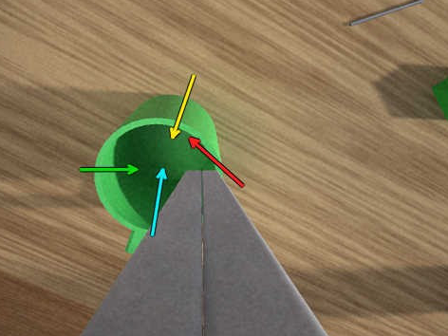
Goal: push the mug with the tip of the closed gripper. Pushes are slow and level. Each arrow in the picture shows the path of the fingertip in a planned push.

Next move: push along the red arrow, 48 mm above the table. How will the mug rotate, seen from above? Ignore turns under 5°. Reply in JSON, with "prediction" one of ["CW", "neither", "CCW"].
{"prediction": "CCW"}
